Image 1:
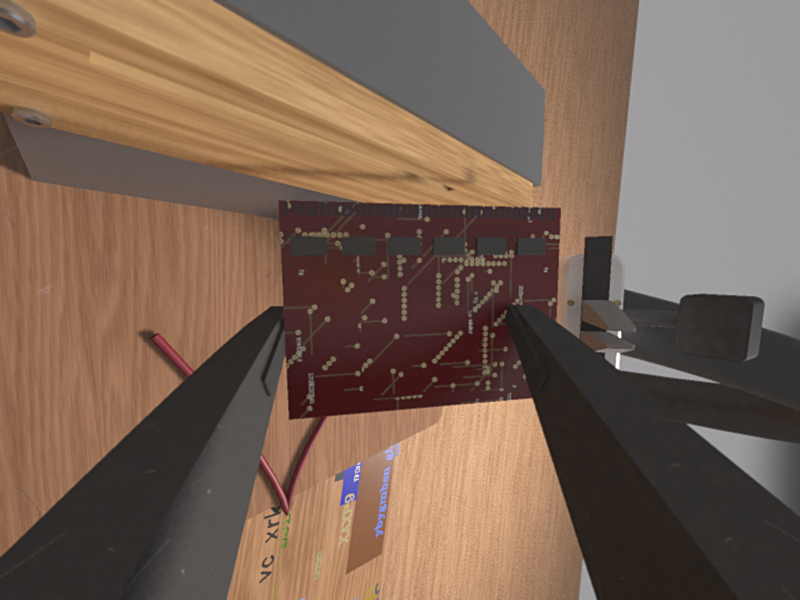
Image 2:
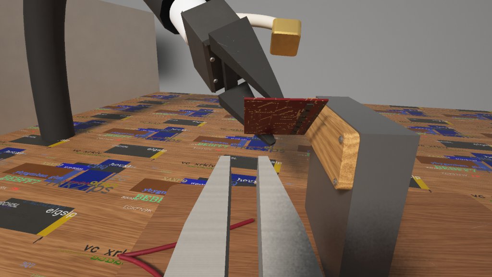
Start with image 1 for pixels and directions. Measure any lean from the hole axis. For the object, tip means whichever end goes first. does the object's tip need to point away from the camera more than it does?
yes
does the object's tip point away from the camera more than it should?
no
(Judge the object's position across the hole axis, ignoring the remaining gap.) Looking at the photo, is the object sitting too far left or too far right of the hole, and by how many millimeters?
Too far right, 23 mm
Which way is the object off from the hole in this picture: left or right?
right
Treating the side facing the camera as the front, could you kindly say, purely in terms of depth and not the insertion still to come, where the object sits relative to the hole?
Behind it
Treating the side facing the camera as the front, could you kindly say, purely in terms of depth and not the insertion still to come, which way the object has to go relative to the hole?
Toward the front
